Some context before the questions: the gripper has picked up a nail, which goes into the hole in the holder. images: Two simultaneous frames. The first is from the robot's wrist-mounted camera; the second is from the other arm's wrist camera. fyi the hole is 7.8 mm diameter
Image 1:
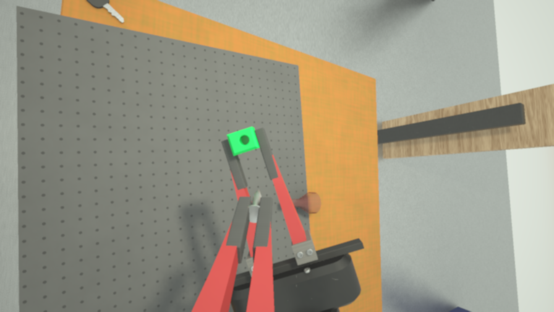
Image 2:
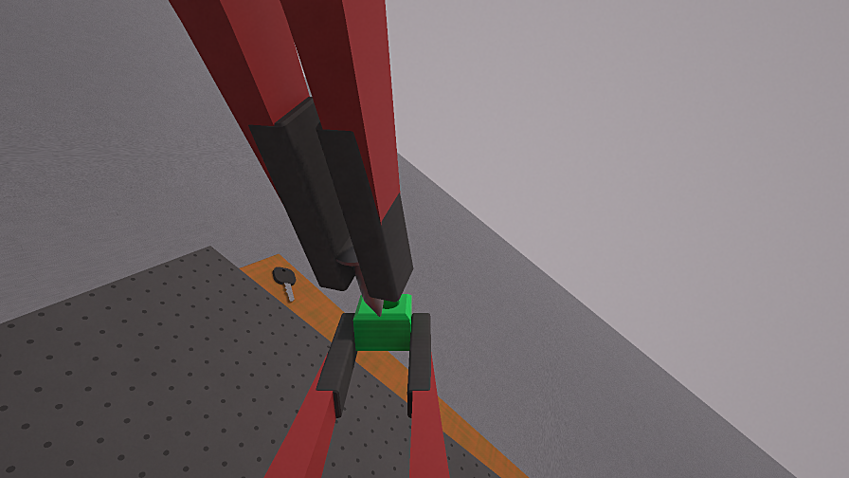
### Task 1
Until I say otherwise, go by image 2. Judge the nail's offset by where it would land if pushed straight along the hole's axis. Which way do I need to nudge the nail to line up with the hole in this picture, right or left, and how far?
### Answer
Right, 2.9 mm
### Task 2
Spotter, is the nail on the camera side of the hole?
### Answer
Yes
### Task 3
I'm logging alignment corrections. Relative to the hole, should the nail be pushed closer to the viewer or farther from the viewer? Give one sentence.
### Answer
It should be pushed farther from the viewer.
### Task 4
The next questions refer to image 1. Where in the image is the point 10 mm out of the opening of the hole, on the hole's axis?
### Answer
(241, 140)
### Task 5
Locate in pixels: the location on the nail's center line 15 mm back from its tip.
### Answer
(256, 202)
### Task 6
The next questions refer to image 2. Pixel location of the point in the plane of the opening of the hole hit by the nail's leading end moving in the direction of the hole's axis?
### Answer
(382, 370)
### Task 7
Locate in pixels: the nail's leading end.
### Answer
(379, 315)
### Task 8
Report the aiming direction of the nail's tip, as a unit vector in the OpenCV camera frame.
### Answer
[0.10, 0.73, 0.67]
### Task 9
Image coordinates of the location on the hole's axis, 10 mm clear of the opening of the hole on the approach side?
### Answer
(387, 280)
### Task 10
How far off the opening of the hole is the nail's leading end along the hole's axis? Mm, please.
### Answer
19.5 mm
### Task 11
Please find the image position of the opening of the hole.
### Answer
(388, 302)
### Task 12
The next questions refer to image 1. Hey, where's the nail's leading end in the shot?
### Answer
(258, 189)
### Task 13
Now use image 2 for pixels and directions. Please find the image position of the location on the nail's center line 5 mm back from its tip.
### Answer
(376, 304)
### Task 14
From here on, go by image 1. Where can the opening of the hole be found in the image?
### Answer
(244, 140)
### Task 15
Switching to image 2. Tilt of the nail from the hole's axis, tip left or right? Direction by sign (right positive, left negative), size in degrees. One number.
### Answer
8
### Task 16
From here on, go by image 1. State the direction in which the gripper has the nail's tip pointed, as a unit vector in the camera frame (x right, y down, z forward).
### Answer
[0.03, -0.41, 0.91]
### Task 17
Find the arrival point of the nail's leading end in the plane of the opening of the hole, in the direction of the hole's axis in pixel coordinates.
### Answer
(261, 185)
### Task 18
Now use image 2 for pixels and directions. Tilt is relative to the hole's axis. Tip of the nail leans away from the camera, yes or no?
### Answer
Yes
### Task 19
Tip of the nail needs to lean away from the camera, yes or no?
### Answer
No
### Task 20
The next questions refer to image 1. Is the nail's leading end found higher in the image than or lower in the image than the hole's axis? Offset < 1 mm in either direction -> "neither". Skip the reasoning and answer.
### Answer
Lower
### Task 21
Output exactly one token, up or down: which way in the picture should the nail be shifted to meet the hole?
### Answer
up
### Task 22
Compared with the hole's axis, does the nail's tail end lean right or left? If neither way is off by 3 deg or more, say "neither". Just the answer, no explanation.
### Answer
neither
